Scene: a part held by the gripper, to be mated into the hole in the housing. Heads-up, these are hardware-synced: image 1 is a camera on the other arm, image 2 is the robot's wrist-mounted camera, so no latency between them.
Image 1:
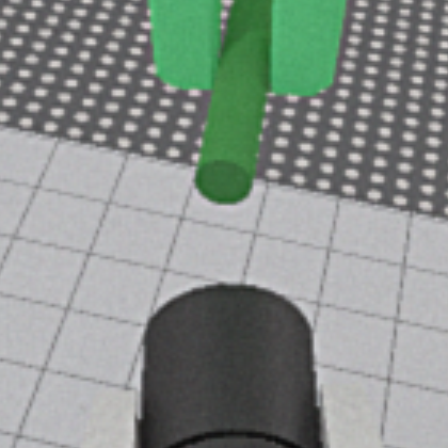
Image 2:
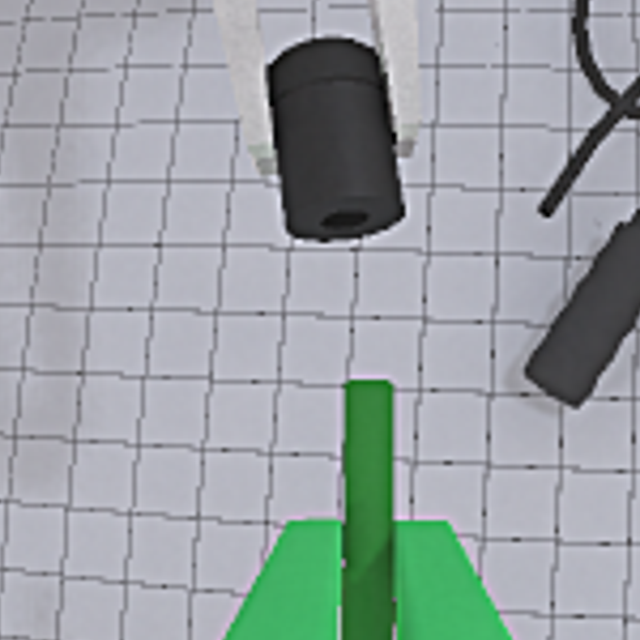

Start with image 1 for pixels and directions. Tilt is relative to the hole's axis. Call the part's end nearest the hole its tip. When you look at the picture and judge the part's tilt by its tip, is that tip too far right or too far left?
The tip is too far left.

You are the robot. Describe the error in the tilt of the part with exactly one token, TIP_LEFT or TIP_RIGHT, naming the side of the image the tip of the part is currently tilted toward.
TIP_LEFT

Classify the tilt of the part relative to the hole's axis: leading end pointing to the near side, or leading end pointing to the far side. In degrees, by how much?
Near side, 1°
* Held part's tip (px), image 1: (223, 183)
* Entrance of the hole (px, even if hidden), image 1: (227, 343)
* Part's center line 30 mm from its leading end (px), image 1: (253, 21)
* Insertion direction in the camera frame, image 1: [0.02, 0.58, -0.82]
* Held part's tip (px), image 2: (368, 383)
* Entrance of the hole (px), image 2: (345, 220)
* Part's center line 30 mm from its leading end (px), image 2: (368, 622)
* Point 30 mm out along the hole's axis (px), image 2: (378, 443)
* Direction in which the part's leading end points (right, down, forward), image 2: [0.00, -0.98, 0.20]
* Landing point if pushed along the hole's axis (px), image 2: (344, 220)
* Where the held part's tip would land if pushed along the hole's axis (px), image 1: (228, 343)
